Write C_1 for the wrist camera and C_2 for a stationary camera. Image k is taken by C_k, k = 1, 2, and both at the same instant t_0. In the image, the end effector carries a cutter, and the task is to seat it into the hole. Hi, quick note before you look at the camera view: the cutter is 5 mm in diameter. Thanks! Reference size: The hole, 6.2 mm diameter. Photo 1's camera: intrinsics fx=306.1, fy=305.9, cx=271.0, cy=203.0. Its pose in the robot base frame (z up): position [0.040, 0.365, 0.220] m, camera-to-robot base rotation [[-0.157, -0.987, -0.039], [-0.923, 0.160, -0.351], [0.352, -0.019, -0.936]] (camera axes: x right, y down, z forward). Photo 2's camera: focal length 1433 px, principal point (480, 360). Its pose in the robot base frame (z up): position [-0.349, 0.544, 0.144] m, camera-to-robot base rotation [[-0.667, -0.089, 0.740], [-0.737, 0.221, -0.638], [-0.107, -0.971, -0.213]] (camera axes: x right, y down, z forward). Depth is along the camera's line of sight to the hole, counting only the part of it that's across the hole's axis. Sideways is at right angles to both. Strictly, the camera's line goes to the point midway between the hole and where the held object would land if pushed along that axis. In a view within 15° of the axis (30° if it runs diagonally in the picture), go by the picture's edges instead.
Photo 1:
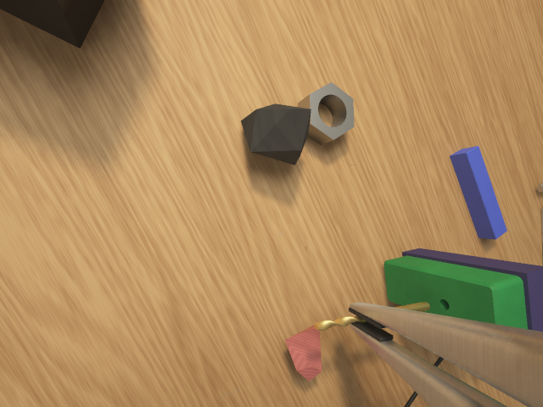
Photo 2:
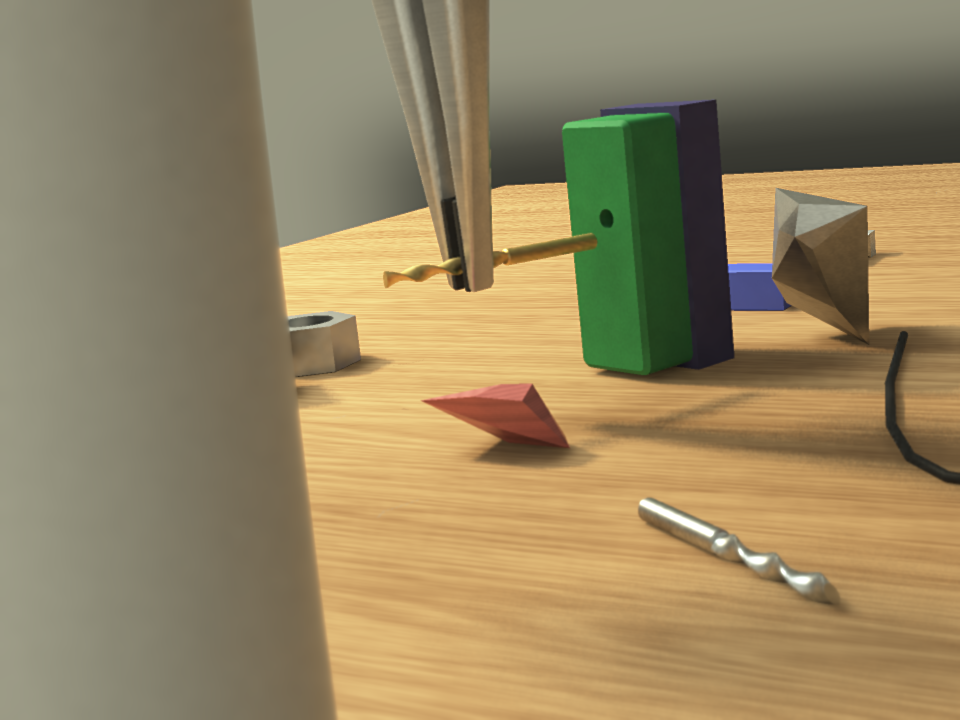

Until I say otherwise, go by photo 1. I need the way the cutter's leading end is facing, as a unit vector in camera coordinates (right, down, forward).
[0.93, -0.02, 0.37]
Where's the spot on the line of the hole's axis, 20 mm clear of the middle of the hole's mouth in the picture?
(418, 312)
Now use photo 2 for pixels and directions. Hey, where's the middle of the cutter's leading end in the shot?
(593, 240)
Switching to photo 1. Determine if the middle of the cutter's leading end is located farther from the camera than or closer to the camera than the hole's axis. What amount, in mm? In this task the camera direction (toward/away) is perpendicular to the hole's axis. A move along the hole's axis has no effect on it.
Farther, 5 mm
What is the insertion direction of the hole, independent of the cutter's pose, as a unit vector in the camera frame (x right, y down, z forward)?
[0.93, -0.12, 0.35]
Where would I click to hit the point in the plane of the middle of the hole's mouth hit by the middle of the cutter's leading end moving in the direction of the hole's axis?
(436, 303)
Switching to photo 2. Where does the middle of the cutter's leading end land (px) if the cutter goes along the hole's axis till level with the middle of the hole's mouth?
(609, 237)
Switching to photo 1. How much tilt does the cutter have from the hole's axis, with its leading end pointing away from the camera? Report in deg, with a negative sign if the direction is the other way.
3.5
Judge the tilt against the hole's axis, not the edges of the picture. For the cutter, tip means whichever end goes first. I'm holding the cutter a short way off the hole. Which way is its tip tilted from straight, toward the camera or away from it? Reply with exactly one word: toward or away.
away
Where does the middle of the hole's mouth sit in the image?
(444, 304)
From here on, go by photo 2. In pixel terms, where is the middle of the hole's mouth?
(606, 218)
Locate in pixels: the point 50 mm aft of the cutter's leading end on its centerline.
(458, 266)
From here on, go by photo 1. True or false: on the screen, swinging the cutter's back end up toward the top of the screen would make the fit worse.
True
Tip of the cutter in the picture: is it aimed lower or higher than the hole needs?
lower
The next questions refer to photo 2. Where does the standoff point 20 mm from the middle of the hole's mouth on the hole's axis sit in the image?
(559, 229)
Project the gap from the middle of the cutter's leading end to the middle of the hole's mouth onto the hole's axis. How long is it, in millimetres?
7 mm
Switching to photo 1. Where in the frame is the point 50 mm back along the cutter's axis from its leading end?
(357, 319)
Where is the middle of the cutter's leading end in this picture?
(427, 305)
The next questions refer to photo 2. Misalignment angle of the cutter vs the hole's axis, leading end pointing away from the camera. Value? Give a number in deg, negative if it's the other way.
-5.4
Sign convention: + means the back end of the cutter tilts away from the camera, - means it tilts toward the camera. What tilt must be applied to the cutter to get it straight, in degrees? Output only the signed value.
-5.4
